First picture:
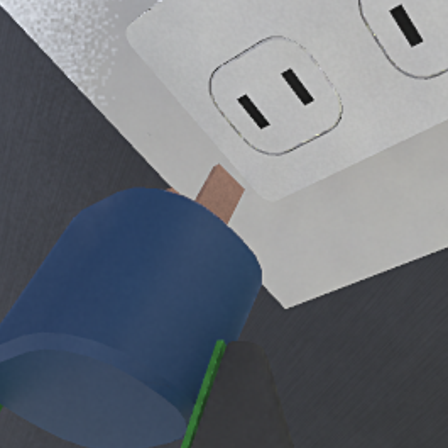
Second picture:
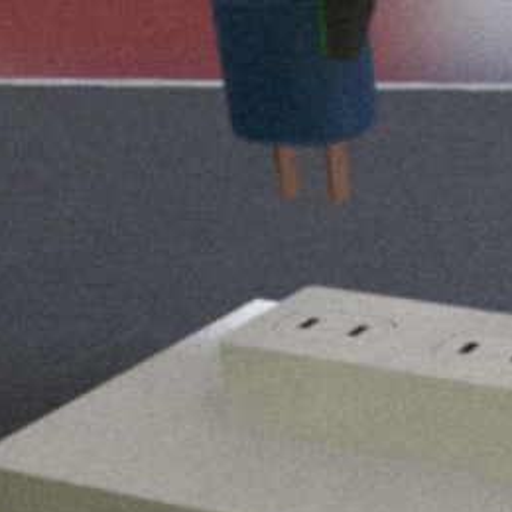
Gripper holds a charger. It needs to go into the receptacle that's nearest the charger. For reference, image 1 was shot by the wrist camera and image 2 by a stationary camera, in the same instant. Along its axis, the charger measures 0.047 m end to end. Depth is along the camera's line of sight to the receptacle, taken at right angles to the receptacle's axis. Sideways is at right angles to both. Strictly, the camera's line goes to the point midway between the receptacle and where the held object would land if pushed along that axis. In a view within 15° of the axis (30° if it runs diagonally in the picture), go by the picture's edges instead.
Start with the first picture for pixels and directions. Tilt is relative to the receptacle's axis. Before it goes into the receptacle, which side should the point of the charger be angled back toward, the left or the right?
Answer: It should be angled back toward the right.
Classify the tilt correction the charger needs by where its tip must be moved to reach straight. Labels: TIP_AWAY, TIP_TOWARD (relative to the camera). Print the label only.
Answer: TIP_AWAY
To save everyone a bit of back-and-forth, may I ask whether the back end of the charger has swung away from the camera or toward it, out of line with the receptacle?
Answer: Away
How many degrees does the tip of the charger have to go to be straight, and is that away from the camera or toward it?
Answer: 5°, away from the camera
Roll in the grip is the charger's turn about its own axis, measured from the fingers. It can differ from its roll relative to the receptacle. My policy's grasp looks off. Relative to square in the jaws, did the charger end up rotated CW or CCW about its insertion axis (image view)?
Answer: CCW
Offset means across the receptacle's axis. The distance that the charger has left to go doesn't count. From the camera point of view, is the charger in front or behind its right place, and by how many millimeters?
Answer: Behind, 3.2 mm
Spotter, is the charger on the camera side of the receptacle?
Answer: No
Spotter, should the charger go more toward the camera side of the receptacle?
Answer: Yes
